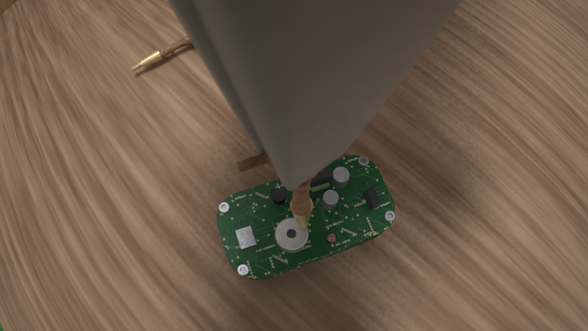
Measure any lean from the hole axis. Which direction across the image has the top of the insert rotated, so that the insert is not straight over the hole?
Left
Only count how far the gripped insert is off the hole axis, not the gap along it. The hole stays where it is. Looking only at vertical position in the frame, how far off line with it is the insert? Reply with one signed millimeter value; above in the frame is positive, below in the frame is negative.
+3.9 mm
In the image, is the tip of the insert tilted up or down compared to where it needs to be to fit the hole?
down
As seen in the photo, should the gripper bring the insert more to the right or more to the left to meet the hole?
It should bring it more to the left.
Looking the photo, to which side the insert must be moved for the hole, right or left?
Left
